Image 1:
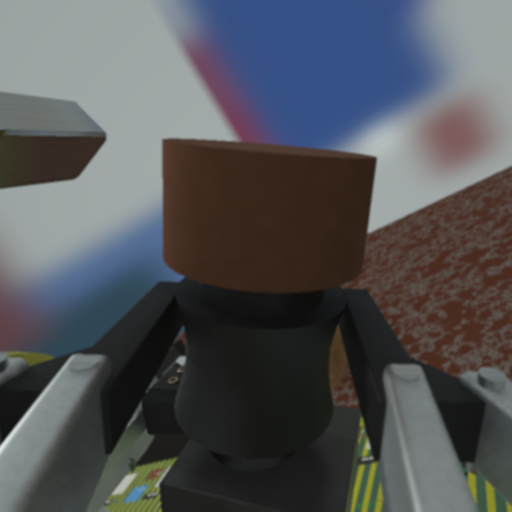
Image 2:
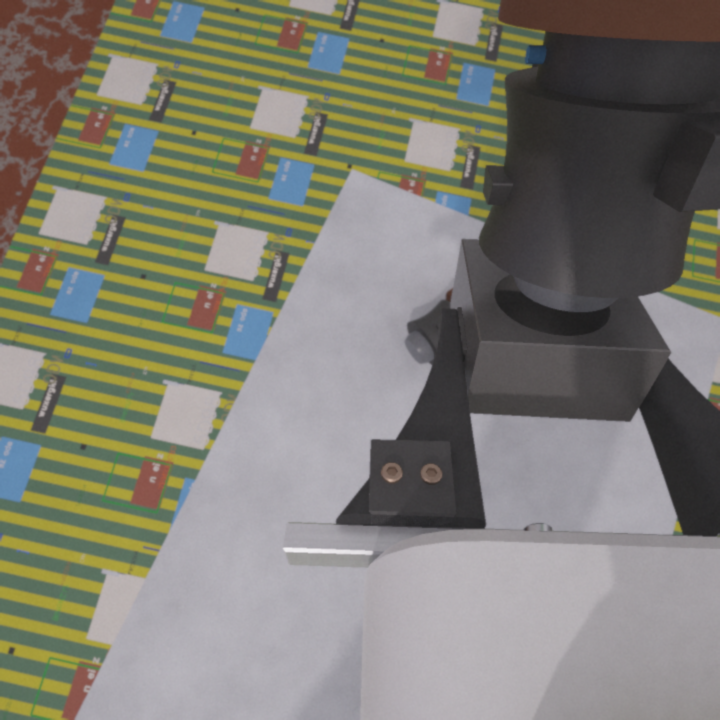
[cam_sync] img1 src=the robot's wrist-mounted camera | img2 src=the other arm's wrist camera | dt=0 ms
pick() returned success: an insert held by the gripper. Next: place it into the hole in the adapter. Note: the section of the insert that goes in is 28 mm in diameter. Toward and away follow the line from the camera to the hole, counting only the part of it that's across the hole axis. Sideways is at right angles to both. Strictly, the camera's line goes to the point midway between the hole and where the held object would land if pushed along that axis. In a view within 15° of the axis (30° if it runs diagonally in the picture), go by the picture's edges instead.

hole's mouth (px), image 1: [254, 433]
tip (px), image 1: [254, 427]
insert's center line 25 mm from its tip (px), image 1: [258, 353]
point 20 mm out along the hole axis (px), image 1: [254, 375]
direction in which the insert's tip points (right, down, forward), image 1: [-0.08, 0.96, 0.25]
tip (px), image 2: [564, 285]
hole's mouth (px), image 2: [551, 300]
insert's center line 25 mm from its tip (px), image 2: [594, 185]
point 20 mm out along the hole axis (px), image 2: [575, 227]
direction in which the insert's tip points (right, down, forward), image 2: [0.00, 0.77, 0.64]
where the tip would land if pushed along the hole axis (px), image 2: [560, 298]
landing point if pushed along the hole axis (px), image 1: [254, 439]

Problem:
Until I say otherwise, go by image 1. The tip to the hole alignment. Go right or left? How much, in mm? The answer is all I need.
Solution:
0.1 mm right

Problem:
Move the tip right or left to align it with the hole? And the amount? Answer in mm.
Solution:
0.1 mm right

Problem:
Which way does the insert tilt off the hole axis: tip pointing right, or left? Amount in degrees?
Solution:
4° left

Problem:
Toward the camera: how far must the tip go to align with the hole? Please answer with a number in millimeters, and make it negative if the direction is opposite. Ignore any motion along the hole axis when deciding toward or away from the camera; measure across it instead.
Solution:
-2.5

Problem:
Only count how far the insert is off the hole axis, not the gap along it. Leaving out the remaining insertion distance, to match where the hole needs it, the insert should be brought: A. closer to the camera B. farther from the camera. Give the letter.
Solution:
B
